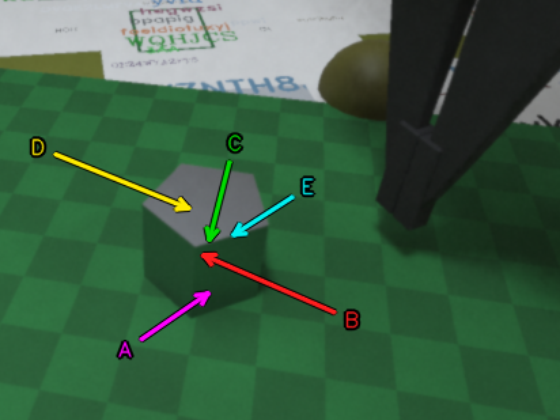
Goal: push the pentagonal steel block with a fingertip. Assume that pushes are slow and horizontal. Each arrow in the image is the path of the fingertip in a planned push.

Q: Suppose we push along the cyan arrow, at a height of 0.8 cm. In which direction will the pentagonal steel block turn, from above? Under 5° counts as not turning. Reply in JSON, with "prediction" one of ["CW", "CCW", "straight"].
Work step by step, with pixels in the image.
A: The push goes from [292, 197] to [233, 234].
In the image, it goes mostly left.
The center of mass is at [205, 238]. Projected to the push's height, it's at [203, 255].
The push's line passes through the center of mass.
Pushing left, through the center of mass, slides it with almost no turn.
Answer: {"prediction": "straight"}
